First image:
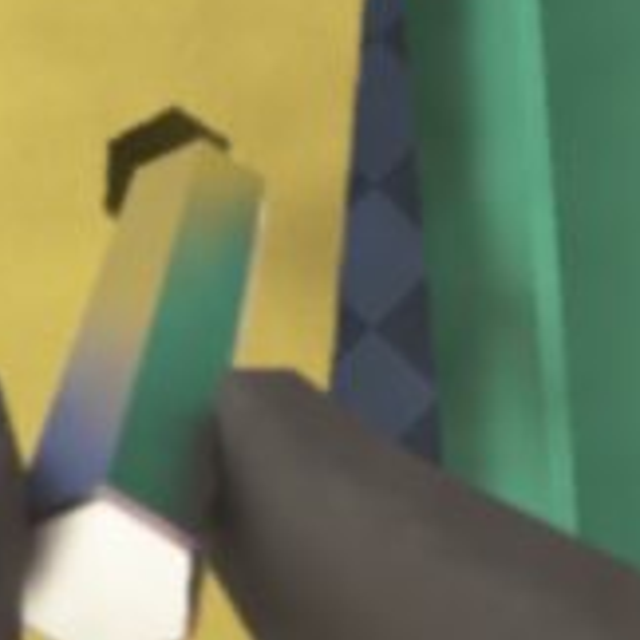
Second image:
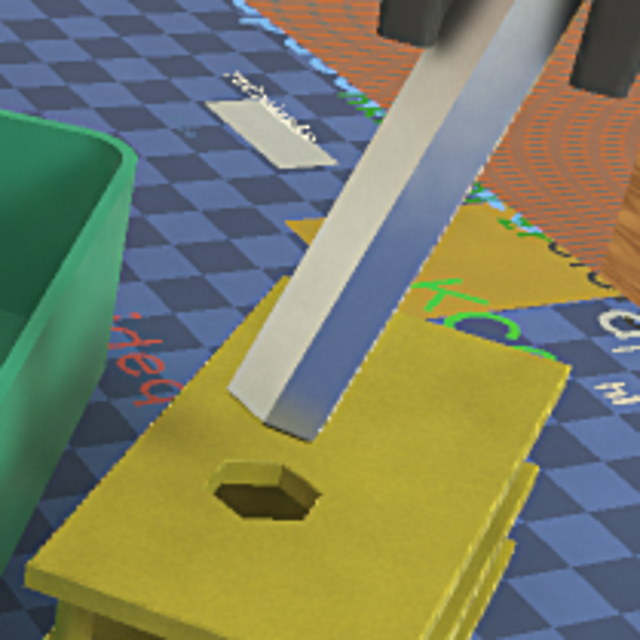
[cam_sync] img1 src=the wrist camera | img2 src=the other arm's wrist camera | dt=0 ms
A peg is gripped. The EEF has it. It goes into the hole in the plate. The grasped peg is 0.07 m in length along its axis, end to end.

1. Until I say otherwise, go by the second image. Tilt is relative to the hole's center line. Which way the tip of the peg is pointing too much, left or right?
It points too much to the left.
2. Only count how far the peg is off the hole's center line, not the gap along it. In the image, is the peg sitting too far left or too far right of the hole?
Left
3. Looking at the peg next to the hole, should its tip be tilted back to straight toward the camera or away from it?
Its tip should be tilted back away from the camera.
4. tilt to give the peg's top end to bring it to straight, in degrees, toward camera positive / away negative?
+10°
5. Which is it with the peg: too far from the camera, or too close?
Too far from the camera, 1.3 mm.
